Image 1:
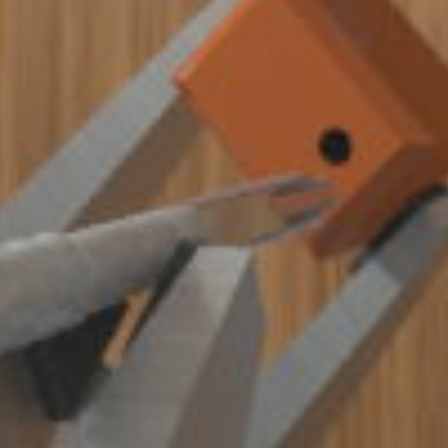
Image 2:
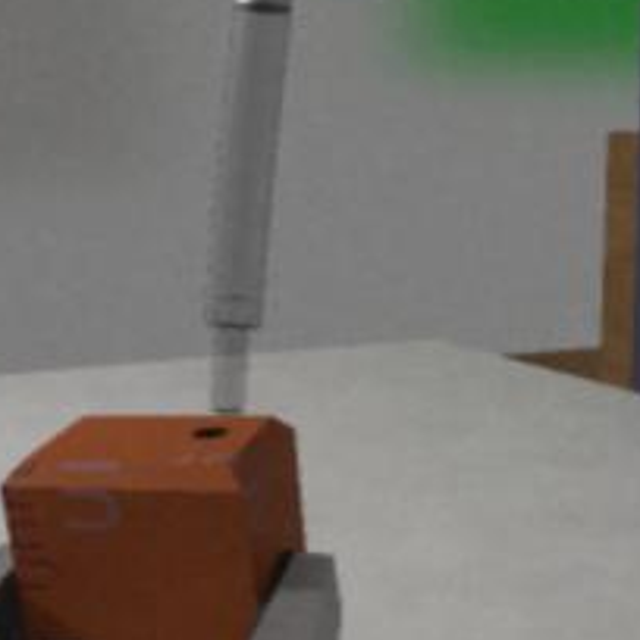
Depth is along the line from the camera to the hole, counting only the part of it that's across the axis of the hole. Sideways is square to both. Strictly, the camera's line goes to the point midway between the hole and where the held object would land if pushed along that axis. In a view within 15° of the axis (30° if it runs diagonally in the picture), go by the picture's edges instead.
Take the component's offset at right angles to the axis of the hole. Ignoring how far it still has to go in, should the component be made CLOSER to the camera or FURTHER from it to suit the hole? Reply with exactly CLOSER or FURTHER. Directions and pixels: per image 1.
CLOSER
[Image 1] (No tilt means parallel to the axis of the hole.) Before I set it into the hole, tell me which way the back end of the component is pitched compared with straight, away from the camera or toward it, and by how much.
Toward the camera by 11°
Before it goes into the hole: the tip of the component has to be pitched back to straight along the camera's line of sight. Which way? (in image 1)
Toward the lens
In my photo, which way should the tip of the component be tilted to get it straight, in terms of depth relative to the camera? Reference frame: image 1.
Toward the camera
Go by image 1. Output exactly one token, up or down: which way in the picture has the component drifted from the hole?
down
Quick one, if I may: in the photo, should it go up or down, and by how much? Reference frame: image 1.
Up, 4.8 mm
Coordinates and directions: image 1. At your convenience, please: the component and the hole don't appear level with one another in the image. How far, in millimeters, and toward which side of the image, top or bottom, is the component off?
Toward the bottom, 4.8 mm
